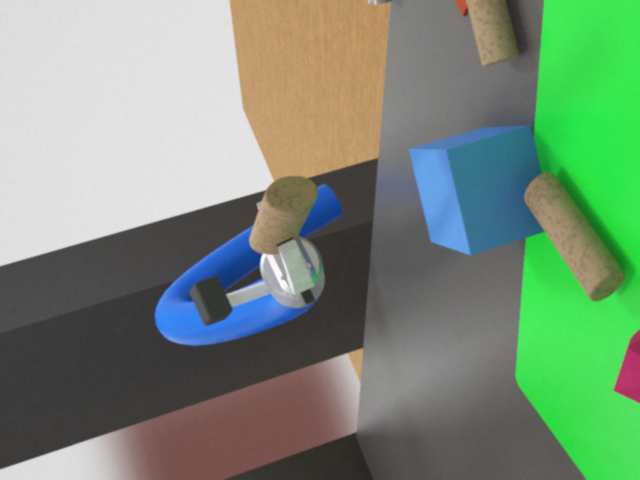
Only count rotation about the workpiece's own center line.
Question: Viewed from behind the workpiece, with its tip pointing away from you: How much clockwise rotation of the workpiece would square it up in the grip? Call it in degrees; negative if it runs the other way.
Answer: 10

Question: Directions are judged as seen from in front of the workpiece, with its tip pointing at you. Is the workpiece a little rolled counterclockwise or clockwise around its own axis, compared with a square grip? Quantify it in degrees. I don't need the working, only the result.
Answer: clockwise, 10°

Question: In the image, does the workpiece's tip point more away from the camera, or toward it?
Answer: toward

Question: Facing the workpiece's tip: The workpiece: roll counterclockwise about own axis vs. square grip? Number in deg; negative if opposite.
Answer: -10
